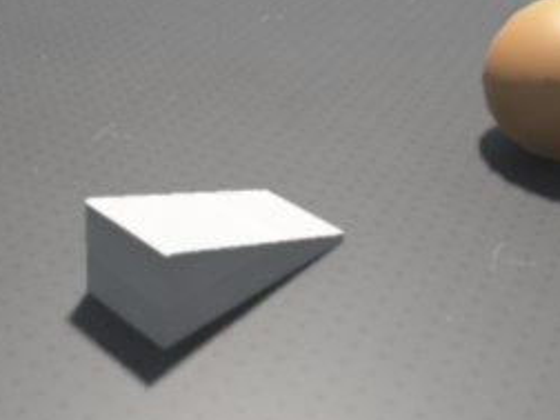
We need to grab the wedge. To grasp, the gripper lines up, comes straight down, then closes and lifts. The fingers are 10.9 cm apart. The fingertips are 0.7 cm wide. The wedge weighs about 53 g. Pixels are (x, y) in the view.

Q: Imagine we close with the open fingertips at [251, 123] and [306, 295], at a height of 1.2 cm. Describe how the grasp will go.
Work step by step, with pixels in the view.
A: Way in: clear.
The fingers overlap it by 0.4 cm from their tips.
They only catch its edge, so the first finger pushes it aside.
Answer: A finger catches its edge, and pushes it aside.
